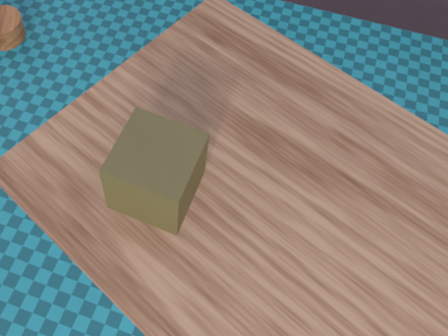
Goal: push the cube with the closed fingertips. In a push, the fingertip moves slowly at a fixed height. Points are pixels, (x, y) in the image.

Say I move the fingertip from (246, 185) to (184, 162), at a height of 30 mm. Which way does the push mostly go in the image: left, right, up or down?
left

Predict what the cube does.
It slides, and turns counterclockwise by about 20° (seen from above).
